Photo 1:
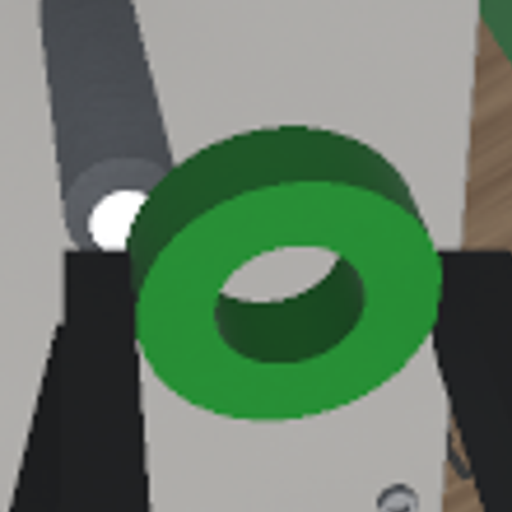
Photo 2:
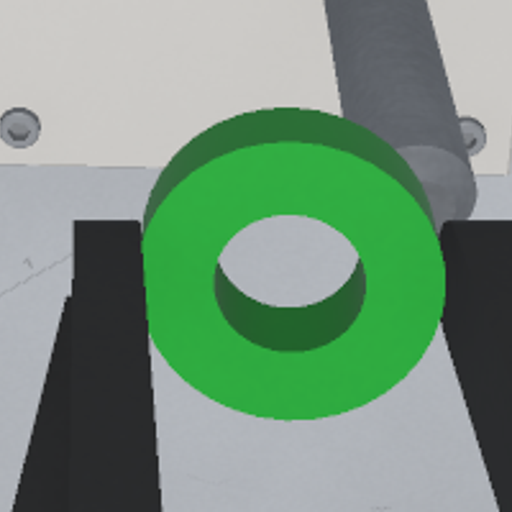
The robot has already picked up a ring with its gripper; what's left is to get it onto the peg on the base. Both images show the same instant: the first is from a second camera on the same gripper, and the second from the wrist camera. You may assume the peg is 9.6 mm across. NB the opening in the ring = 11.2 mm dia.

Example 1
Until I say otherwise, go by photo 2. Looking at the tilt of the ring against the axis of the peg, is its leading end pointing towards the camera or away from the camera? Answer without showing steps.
away
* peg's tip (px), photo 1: x=126, y=223
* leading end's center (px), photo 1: x=271, y=245
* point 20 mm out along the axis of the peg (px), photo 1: x=153, y=367
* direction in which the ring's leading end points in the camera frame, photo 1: [-0.10, -0.49, 0.87]
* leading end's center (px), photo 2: x=287, y=242
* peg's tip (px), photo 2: x=419, y=210
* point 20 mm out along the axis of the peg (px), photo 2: x=455, y=378
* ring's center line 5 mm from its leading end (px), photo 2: x=289, y=272
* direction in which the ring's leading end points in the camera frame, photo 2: [0.10, -0.27, 0.96]
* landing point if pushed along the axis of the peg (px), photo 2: x=284, y=208
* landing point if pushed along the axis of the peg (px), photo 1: x=261, y=217
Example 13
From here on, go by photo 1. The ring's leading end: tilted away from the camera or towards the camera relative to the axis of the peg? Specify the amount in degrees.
towards, 10.1°
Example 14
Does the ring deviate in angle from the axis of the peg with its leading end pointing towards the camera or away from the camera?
towards
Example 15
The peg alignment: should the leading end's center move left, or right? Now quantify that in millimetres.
left, 10.5 mm
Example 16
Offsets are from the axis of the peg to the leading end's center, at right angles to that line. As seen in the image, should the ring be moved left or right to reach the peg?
Left
